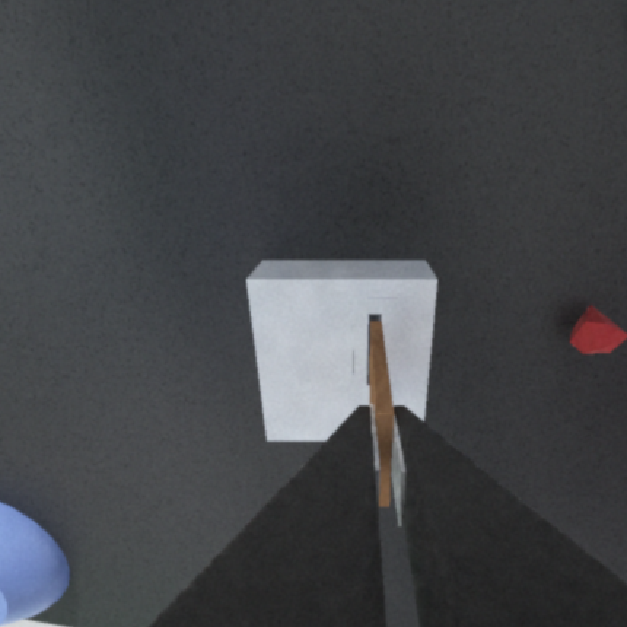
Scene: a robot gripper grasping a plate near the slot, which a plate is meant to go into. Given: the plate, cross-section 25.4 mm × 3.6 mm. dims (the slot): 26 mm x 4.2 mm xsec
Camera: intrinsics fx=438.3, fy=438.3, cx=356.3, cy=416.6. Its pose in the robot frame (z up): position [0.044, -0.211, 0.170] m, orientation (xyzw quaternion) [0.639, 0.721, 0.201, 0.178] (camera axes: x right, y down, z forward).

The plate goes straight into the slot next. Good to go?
Yes. It's lined up and straight, so guide it straight in.
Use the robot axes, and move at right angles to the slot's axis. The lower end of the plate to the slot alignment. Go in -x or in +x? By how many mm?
+x, 0.2 mm
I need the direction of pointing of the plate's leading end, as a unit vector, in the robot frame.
[0.01, 0.01, -1.00]
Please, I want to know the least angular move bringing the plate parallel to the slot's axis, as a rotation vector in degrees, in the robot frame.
[0, 0, 0]
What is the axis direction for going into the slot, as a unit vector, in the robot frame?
[0.00, 0.00, -1.00]
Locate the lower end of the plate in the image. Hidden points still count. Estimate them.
(375, 358)
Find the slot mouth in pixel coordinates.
(374, 351)
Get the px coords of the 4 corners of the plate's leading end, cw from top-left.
(370, 320), (381, 320), (379, 392), (369, 392)
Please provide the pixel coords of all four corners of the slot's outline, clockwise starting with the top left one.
(368, 314), (381, 314), (379, 385), (367, 385)
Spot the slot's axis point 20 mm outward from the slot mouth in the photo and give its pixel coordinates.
(376, 377)
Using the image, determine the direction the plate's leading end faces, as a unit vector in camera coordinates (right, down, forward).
[0.01, -0.51, 0.86]
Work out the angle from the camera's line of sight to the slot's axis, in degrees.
23°
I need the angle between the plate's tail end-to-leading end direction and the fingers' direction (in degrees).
7°
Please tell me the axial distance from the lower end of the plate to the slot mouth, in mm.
6.1 mm
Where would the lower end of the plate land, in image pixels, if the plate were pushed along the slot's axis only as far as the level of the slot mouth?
(374, 351)
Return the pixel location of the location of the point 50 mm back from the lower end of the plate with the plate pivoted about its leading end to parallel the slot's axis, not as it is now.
(383, 444)
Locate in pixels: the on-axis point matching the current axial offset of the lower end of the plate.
(374, 358)
